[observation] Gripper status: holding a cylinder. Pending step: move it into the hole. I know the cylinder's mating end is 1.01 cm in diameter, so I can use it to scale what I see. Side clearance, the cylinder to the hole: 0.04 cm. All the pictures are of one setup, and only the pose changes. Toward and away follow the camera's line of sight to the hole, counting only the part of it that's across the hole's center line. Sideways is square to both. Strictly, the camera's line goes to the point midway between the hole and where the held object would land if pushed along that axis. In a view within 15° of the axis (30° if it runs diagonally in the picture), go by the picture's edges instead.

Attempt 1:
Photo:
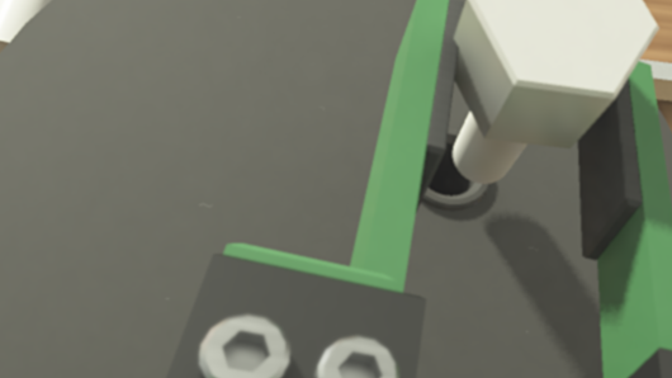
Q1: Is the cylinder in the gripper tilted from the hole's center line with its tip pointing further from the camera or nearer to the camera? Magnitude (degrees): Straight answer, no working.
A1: 16° further
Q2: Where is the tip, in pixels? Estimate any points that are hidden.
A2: (482, 155)
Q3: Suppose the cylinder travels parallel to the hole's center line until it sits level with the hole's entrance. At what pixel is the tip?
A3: (472, 171)

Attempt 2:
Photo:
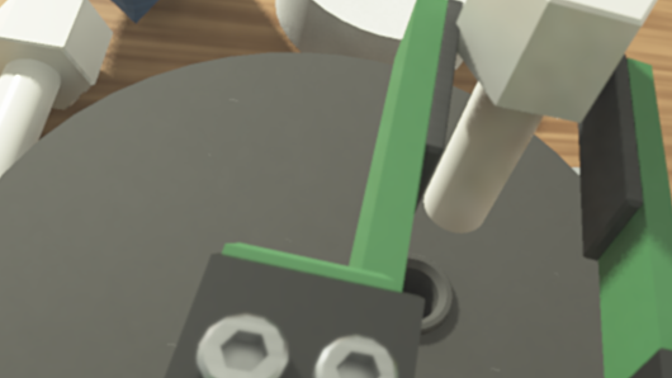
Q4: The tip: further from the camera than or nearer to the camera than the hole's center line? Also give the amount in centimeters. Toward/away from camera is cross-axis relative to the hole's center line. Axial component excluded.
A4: 0.00 cm
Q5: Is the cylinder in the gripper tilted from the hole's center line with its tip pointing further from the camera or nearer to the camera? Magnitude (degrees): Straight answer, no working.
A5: 0°
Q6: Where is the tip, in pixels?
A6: (455, 206)
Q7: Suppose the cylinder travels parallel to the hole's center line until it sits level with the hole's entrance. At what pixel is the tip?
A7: (411, 290)

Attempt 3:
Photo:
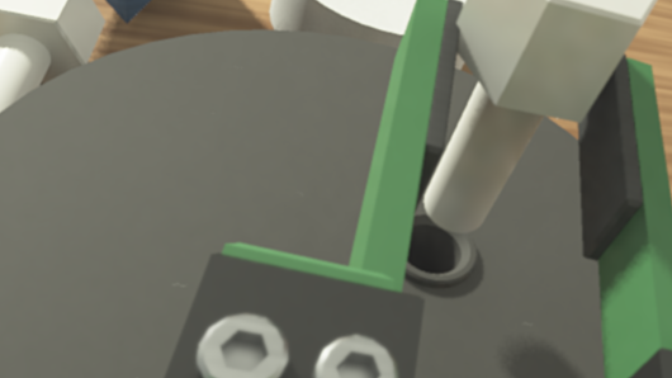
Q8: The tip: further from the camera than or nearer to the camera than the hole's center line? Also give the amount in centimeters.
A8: 0.19 cm nearer
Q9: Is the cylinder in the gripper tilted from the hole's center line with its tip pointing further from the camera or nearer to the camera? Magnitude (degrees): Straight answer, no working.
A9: 8° further
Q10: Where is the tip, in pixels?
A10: (455, 206)
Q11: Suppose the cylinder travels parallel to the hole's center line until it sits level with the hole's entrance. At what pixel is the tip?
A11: (433, 253)

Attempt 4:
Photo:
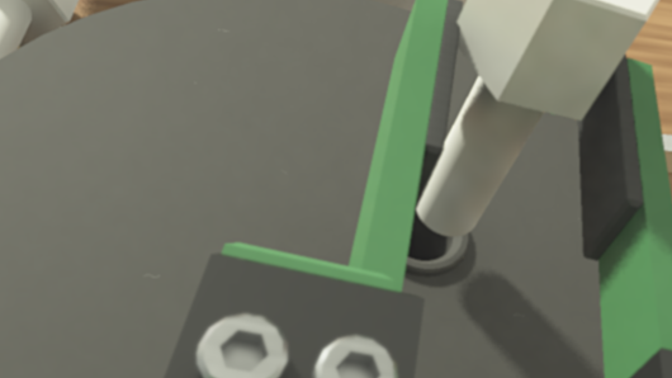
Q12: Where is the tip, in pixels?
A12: (447, 209)
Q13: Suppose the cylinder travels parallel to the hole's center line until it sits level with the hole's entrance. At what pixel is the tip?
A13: (436, 232)
